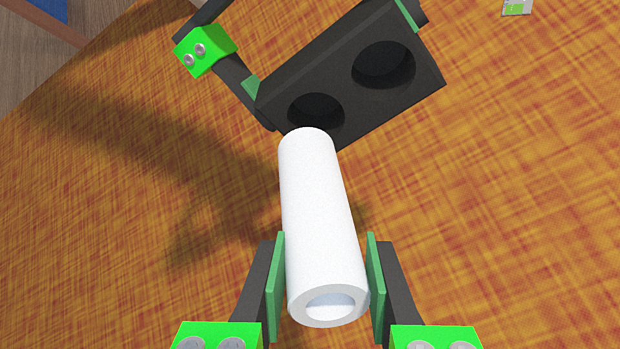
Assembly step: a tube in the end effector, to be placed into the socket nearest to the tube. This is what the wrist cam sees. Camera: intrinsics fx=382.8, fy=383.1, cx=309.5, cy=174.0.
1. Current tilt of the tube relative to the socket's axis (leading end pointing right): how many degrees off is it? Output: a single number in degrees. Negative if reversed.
-8

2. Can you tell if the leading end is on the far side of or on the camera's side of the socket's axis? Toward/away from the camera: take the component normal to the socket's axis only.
Far side

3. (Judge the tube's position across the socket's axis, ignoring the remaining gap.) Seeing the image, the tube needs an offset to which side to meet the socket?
The right

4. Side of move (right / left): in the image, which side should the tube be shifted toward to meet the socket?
Right
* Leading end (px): (306, 151)
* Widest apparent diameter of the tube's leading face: 56 px
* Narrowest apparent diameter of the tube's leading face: 45 px
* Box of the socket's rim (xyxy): [286, 92, 345, 142]
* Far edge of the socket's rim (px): (314, 142)
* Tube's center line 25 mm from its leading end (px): (311, 188)
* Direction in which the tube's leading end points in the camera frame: [-0.10, -0.64, 0.76]
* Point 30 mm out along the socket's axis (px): (314, 157)
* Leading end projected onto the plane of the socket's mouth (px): (307, 127)
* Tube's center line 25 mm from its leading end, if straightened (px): (303, 189)
